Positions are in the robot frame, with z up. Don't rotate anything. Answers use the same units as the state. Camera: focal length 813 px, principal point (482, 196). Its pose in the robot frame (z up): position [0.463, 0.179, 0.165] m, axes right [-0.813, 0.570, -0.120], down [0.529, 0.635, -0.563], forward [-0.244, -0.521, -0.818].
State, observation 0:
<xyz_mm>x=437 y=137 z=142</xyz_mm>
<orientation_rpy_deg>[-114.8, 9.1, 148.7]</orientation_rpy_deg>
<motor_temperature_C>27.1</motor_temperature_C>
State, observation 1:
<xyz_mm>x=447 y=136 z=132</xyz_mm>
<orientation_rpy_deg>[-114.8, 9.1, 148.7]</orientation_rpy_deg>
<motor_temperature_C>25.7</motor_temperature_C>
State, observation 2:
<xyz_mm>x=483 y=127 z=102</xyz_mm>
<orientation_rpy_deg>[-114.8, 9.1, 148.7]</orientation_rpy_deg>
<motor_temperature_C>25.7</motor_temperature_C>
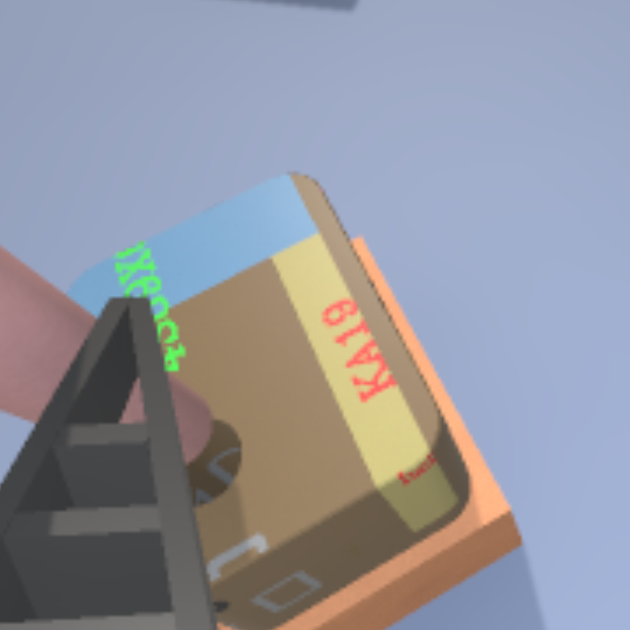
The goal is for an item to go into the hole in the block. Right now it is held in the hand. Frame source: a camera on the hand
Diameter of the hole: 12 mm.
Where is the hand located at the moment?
x=483 y=127 z=102
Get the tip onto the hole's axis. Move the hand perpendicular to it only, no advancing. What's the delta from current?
x=1 y=1 z=0
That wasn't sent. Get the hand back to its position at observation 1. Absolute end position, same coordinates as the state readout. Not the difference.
x=447 y=136 z=132
